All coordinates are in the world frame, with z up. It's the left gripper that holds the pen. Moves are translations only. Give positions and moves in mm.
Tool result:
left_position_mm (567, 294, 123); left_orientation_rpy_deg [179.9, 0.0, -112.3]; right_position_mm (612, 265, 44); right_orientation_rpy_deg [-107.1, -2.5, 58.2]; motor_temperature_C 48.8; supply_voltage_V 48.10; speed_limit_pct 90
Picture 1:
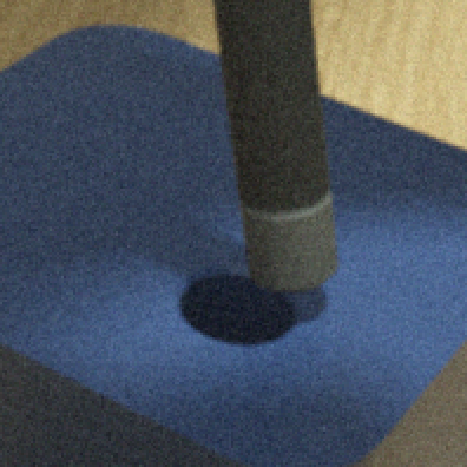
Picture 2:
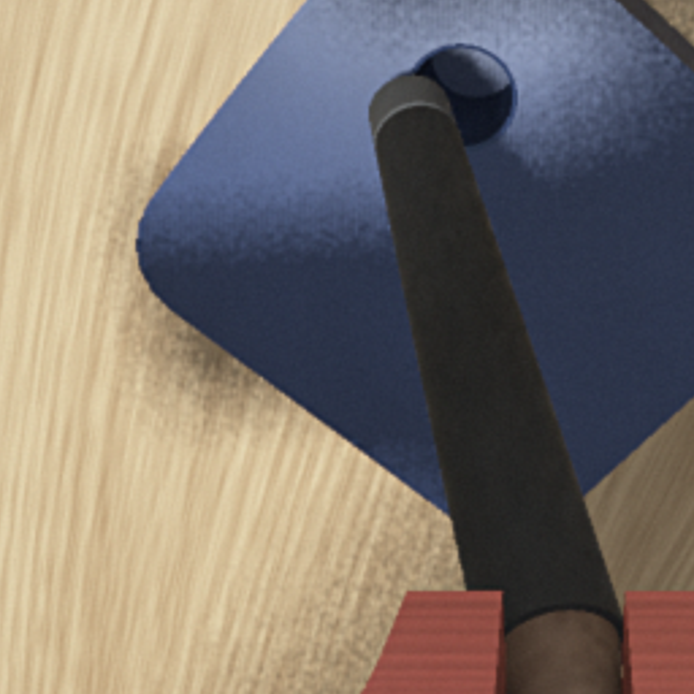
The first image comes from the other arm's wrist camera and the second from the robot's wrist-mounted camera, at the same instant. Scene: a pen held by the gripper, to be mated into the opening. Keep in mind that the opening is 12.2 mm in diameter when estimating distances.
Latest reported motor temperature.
48.8 C

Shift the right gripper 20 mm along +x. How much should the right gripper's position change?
(20, 0, 0)

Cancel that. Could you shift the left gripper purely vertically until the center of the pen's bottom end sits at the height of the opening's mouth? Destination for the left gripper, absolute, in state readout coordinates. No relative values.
(567, 294, 120)
